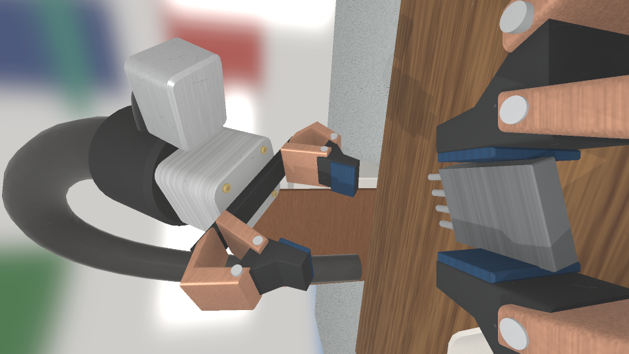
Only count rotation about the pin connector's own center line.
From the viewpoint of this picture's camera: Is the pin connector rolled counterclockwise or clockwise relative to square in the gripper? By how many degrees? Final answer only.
Counterclockwise, 16 degrees
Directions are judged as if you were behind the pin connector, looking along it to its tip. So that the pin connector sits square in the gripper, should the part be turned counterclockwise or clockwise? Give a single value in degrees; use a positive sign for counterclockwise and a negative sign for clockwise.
-16
